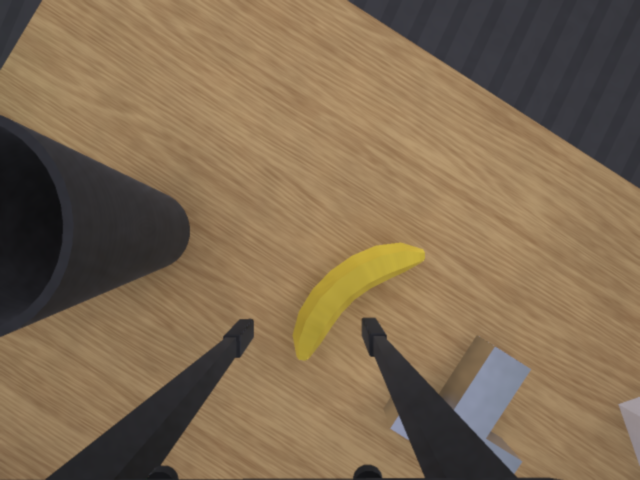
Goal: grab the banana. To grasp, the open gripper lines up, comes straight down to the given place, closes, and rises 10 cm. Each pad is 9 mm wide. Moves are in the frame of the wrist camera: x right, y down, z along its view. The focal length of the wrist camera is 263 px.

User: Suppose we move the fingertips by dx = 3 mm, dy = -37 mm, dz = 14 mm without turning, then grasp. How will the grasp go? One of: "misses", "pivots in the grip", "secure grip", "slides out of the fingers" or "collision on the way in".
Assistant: collision on the way in

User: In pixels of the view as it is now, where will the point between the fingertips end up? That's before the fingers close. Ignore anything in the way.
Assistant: (312, 265)

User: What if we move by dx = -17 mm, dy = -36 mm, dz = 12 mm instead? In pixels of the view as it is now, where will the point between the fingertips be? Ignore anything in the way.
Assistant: (283, 268)

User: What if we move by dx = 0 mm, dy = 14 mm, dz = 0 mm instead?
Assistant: (307, 350)

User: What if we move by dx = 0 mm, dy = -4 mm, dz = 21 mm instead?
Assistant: (309, 312)

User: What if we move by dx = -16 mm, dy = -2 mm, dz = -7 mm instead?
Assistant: (280, 328)

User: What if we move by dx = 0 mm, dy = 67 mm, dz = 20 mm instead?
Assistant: (309, 413)

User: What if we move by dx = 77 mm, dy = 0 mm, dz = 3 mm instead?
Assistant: (429, 326)

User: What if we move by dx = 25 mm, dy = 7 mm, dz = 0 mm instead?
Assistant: (346, 339)
